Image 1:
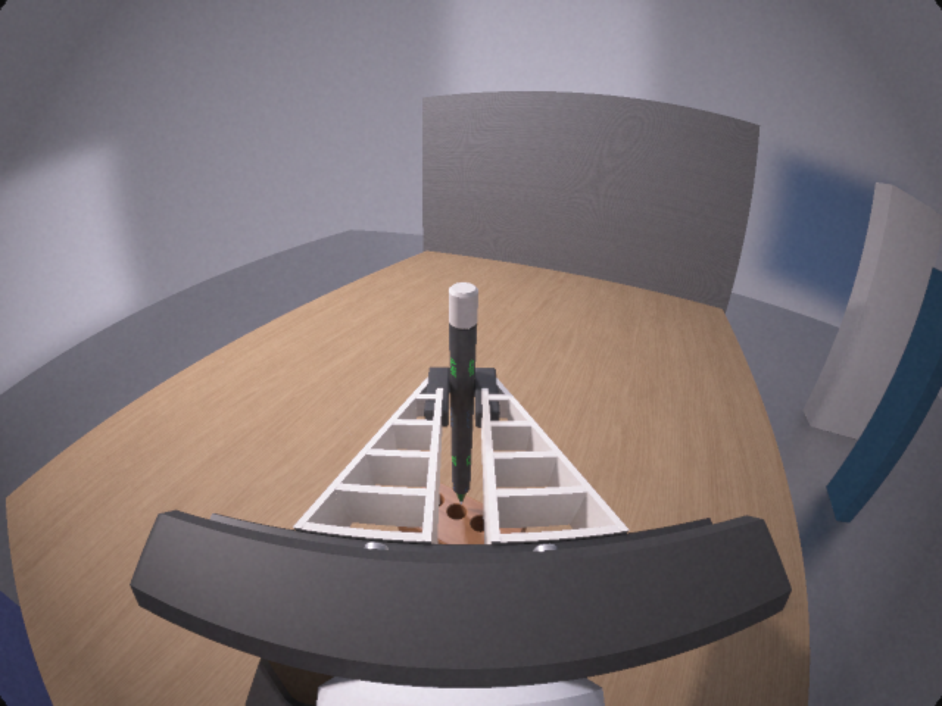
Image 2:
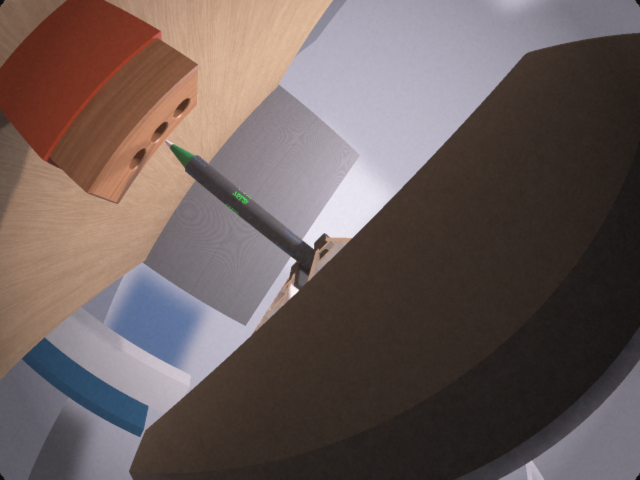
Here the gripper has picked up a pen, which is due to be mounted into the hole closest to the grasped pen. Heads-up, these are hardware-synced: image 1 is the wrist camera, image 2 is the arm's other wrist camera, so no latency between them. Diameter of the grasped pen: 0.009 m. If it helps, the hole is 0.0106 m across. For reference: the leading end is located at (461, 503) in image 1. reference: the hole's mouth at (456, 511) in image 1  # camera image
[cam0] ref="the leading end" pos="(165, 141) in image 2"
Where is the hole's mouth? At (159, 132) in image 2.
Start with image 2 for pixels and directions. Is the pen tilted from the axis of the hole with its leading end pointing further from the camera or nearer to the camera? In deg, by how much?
further, 7°

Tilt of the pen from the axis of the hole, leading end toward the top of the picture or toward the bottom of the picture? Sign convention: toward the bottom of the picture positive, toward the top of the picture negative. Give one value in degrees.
-3

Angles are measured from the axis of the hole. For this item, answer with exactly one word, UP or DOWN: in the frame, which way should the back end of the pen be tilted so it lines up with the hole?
UP

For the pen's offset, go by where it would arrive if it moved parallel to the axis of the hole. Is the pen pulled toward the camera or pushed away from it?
pushed

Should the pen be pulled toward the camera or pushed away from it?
pulled
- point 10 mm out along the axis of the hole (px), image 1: (456, 500)
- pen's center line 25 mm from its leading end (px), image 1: (461, 479)
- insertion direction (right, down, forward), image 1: [-0.02, 0.87, 0.50]
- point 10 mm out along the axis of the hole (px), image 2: (175, 145)
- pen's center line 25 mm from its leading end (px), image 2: (204, 173)
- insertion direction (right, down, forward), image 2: [-0.74, -0.56, -0.38]
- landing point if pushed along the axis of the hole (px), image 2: (159, 136)
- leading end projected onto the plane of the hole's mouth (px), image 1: (461, 507)

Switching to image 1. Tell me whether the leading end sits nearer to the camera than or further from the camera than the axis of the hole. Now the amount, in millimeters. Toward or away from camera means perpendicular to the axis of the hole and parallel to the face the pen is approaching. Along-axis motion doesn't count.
further, 2.7 mm
